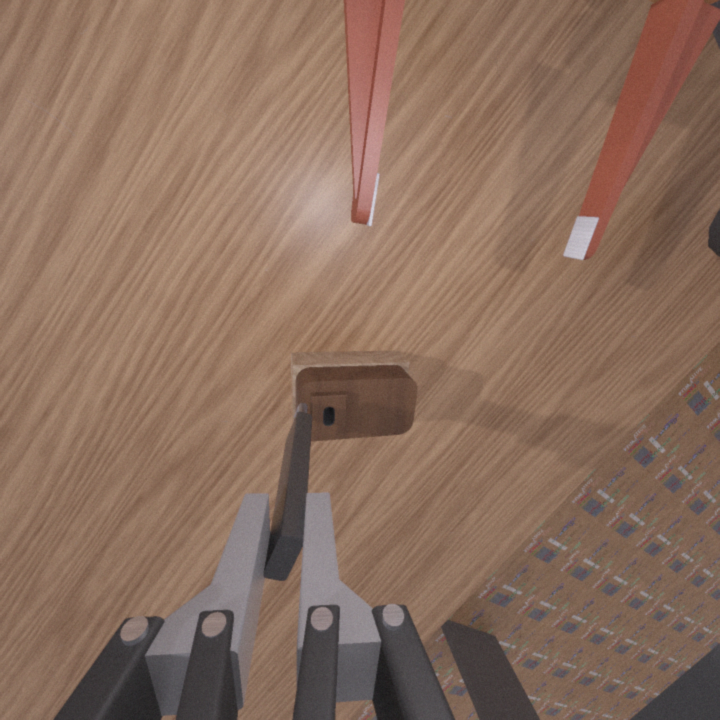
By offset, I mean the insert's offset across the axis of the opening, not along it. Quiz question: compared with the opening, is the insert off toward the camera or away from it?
Toward it

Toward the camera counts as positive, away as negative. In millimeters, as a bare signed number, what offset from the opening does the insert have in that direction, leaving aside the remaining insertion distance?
8

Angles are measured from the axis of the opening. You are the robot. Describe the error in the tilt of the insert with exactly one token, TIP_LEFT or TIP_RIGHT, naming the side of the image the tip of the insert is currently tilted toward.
TIP_RIGHT

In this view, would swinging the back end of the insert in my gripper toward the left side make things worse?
Yes

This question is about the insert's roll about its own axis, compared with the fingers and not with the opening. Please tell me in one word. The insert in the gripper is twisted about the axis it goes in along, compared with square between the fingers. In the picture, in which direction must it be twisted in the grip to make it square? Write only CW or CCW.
CCW

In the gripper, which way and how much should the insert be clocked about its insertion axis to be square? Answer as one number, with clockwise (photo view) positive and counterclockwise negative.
-19°

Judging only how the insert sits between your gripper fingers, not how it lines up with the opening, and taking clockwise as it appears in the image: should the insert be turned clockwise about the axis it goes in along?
No

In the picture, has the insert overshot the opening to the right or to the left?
It has overshot to the left.

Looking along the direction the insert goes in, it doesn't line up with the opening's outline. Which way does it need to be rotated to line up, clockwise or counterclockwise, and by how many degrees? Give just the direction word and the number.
counterclockwise 19

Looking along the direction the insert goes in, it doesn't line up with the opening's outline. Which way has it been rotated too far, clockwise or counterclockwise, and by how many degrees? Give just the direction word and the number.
clockwise 19

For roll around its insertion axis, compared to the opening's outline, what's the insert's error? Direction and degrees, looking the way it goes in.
Clockwise 19°
